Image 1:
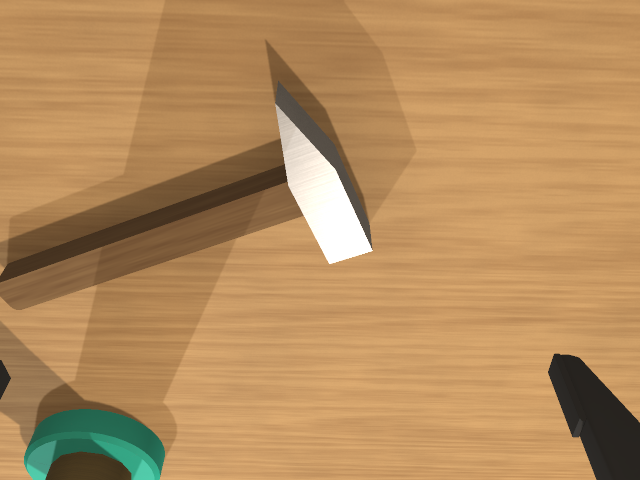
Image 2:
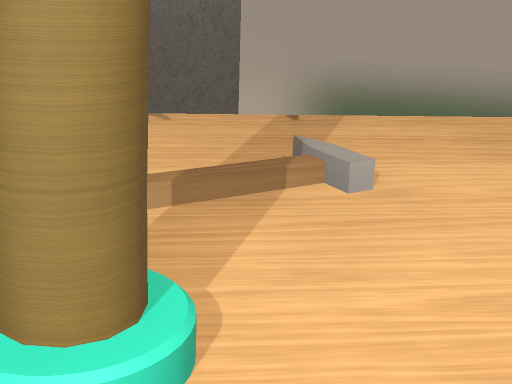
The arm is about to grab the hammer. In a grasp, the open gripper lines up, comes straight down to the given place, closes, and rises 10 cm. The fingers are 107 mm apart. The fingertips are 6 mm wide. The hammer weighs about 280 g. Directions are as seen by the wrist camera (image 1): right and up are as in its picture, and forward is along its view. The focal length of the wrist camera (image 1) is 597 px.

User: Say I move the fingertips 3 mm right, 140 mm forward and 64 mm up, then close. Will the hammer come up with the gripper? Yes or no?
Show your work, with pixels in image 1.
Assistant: Open fingertips: [183, 151] and [432, 147]
Their height above the table: 13 mm
Way in: clear.
The fingers overlap it by 9 mm from their tips.
Width at the pads: 19 mm
Once gripped, the pads press on it about 15° from head-on.
Weight: about 280 g
Center of mass: [301, 195], 26 mm horizontally from the middle of where it's gripped
The pads can hold that.
Answer: Yes
